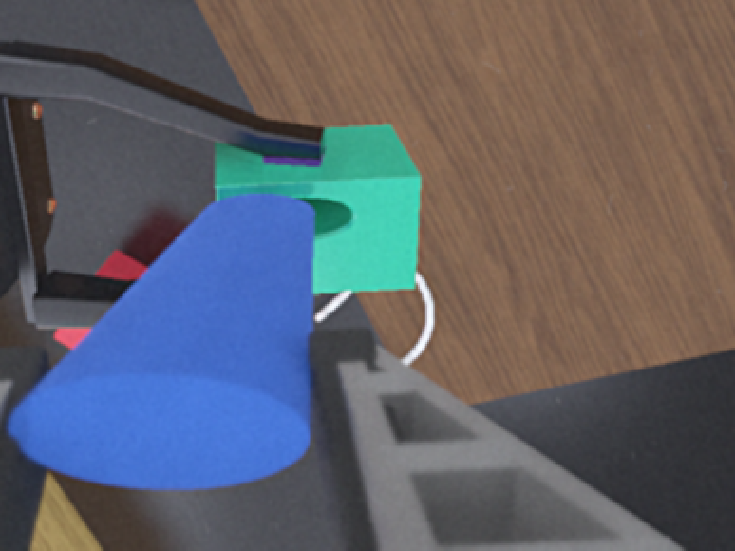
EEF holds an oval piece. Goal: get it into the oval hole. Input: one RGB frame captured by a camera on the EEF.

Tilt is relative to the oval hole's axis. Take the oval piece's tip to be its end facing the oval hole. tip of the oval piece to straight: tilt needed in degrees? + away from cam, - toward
-22°

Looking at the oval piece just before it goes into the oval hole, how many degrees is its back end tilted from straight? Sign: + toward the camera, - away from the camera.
+22°

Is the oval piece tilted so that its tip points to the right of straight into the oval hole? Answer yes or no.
yes

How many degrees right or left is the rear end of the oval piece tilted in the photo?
5° left.

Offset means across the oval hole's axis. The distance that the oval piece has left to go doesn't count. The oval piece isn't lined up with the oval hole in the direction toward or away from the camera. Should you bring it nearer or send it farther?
Farther

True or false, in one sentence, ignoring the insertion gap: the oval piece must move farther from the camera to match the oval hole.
True, it must move farther from the camera.

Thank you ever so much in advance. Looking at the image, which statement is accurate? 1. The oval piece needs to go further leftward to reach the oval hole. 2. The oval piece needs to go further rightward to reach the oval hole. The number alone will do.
2

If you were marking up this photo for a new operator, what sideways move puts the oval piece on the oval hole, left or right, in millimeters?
Right, 9.0 mm

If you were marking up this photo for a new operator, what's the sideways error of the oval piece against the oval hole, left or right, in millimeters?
Left, 9.0 mm
